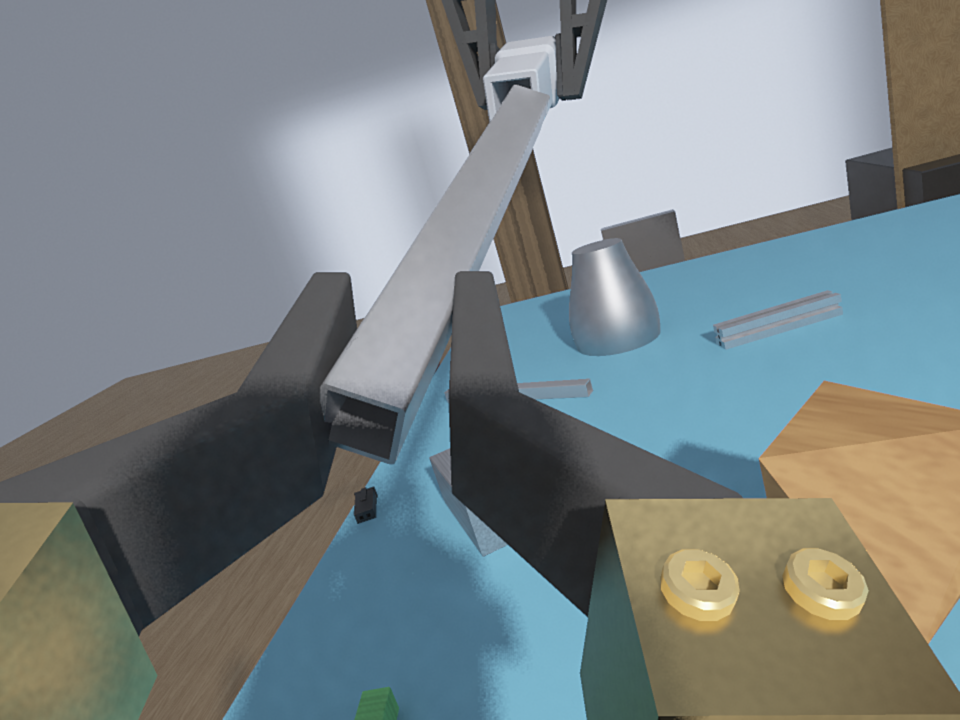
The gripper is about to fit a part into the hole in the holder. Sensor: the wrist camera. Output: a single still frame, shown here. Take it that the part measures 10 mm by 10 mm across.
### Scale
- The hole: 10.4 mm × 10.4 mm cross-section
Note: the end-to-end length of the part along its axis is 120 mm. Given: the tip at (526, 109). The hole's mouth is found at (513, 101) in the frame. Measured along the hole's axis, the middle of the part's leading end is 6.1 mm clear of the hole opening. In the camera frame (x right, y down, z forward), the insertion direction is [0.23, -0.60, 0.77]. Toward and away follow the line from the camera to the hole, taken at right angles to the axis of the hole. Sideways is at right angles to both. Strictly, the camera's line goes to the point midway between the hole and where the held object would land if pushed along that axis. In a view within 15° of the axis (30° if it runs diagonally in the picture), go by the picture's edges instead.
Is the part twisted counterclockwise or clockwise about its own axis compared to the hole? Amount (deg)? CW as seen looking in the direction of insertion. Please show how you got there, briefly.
Across its tip, its midline runs from (508, 103) to (545, 114)
Matched to the hole, that would run from (508, 111) to (545, 106)
So it's rolled about 23° clockwise
So: 23° clockwise
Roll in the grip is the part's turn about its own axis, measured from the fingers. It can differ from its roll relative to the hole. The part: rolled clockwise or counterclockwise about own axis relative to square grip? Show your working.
Across its tip, its midline runs from (508, 103) to (545, 114)
Square in the fingers, that would run from (508, 107) to (545, 110)
So it's rolled about 13° clockwise
So: Clockwise
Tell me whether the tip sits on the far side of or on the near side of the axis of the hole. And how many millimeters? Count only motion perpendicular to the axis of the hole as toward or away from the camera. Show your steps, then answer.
Tip at (526, 109), hole at (513, 101)
Gap along the axis ≈ 6.1 mm
Pushed straight in, it lands at (530, 102)
Its miss has a component of 9.1 px to the near side
Scale that way ≈ 3.78 px/mm
Offset = 9.1 / 3.78 = 2.4 mm
So: 2.4 mm to the near side
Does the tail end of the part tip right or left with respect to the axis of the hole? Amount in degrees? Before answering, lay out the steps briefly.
Tip at (526, 109)
50 mm back along its center line: (486, 185)
If it were straight, that would be at (485, 181)
The difference has a component of 2.8 px right
At about 5.03 px/mm, that's 2.8 / 5.03 = 0.6 mm
Its tail end leans asin(0.6 / 50) = 1° that way, so its tip points left
So: 1° right
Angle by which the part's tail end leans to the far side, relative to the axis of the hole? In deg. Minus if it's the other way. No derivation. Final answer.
1
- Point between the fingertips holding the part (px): (406, 320)
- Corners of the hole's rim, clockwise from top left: (491, 83), (529, 78), (534, 118), (497, 123)
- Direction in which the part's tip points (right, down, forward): [0.22, -0.61, 0.76]
